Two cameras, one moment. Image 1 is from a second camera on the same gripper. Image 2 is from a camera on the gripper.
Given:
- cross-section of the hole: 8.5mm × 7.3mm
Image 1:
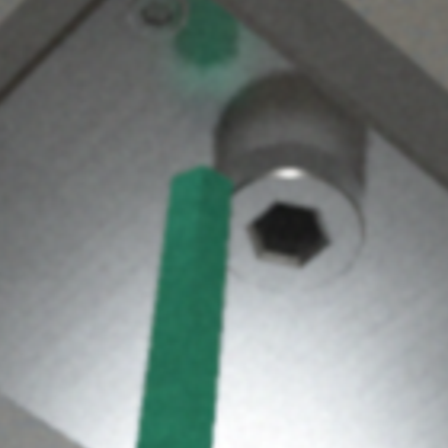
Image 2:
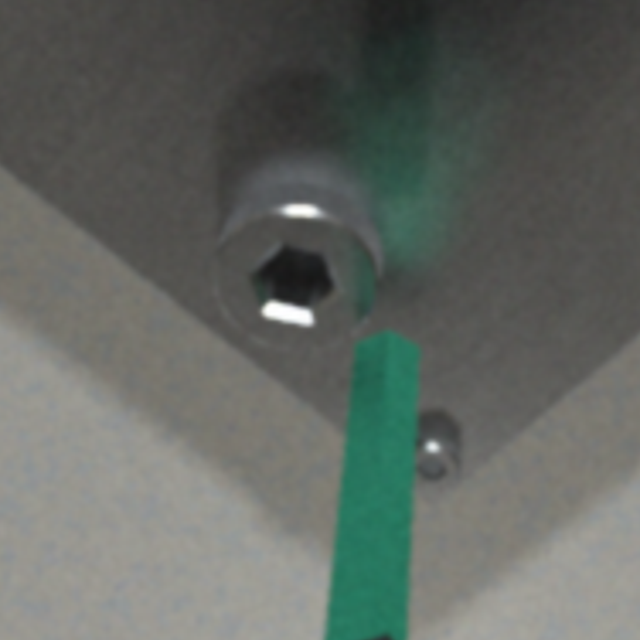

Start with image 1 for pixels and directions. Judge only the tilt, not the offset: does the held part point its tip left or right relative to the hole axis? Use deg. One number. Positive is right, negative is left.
1
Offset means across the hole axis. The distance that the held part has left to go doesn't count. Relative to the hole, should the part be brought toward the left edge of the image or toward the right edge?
It should be brought toward the right edge.
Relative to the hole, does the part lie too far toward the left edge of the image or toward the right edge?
It lies too far toward the left edge.
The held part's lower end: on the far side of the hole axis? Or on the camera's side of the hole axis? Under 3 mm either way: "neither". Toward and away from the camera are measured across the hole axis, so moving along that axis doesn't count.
Camera's side
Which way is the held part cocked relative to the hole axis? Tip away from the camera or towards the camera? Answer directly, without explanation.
Away
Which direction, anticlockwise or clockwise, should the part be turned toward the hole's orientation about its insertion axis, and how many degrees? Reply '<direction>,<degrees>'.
anticlockwise,20
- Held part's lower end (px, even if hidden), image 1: (201, 191)
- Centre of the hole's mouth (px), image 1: (288, 235)
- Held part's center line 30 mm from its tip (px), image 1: (183, 371)
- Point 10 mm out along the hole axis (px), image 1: (288, 291)
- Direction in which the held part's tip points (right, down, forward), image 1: [0.03, -0.50, 0.87]
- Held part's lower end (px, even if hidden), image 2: (386, 357)
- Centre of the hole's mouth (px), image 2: (295, 282)
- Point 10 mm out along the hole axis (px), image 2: (284, 333)
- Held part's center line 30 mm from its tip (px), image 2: (372, 553)
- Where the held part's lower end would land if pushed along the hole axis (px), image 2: (388, 346)
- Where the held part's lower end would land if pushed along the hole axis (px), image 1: (202, 180)
